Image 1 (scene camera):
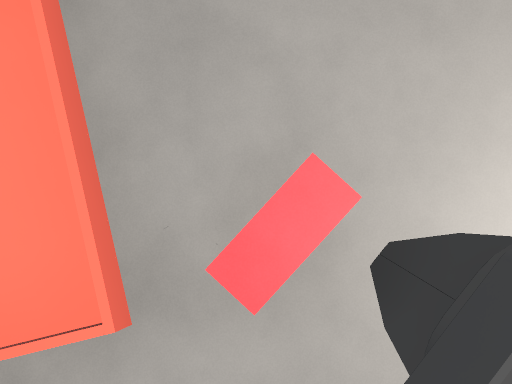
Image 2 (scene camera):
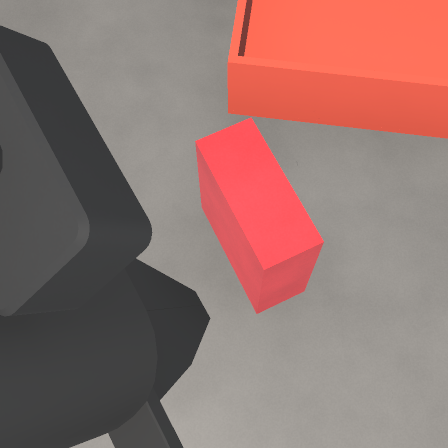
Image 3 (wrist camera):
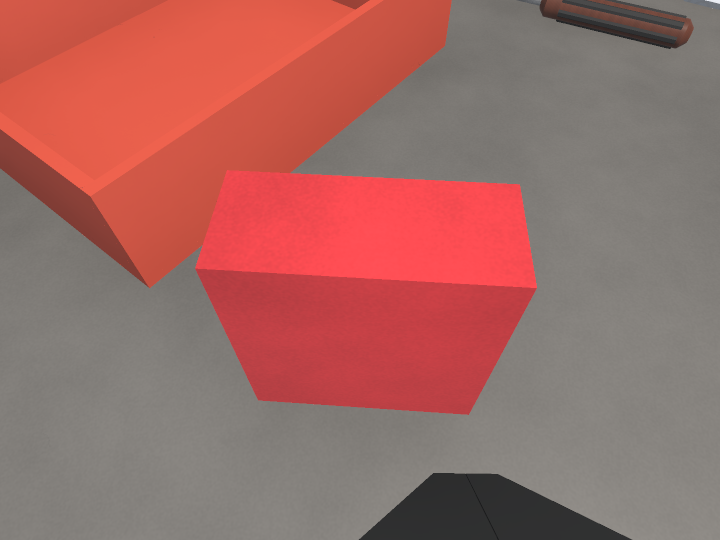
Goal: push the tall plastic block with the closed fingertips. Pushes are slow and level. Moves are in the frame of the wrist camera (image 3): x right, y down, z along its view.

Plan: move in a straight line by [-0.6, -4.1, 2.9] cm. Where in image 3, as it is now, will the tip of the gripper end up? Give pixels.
[415, 278]

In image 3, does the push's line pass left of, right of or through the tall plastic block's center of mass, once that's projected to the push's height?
Right of it

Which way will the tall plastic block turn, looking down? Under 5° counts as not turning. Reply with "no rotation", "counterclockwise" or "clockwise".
counterclockwise
